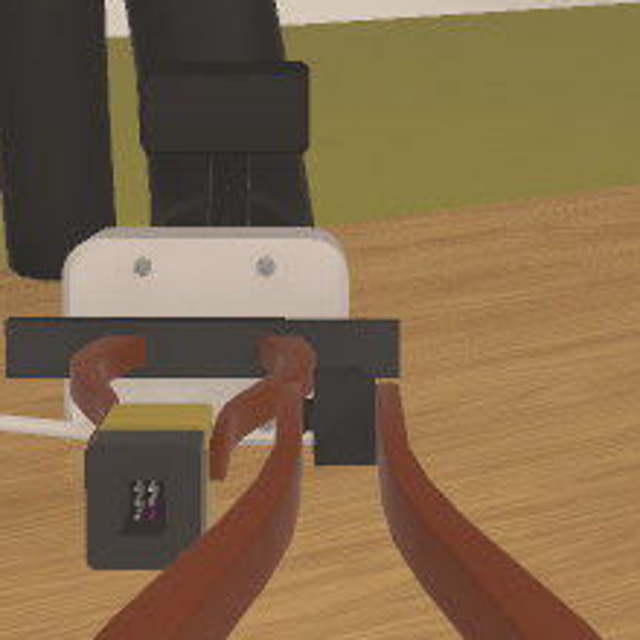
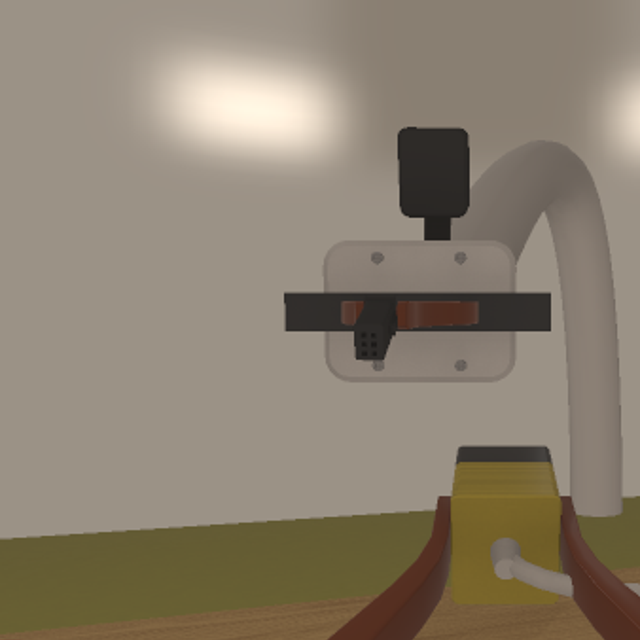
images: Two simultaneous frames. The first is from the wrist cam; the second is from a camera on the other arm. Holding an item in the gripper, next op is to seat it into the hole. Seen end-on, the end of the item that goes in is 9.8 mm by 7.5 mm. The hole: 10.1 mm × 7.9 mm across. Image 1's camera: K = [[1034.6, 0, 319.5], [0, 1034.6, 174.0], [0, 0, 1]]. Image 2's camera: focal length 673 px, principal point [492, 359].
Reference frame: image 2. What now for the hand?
Tilt the item's tail end 3° right and 9° away from the camera, pivoting on its leading end. Move the item 40.1 mm right and 17.9 mm away from the camera. Then push it straight in.
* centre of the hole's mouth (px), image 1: [142, 508]
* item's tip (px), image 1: [338, 398]
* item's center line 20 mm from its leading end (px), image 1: [344, 419]
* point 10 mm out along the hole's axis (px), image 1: [132, 533]
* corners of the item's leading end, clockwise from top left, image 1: [312, 366], [363, 365], [364, 431], [313, 433]
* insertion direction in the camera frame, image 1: [-0.01, -0.08, 1.00]
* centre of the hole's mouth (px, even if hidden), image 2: [503, 492]
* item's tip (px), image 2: [368, 343]
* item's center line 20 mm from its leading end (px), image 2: [380, 316]
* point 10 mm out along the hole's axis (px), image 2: [502, 474]
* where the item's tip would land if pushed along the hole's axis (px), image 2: [346, 370]
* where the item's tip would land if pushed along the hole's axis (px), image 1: [334, 352]
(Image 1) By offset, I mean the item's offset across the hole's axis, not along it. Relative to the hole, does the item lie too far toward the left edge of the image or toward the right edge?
It lies too far toward the right edge.
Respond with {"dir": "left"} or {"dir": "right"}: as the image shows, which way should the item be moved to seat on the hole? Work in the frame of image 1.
{"dir": "left"}
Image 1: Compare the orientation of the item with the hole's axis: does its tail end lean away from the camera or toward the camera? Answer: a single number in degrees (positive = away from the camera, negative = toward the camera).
-9
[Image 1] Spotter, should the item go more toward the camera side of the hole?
No
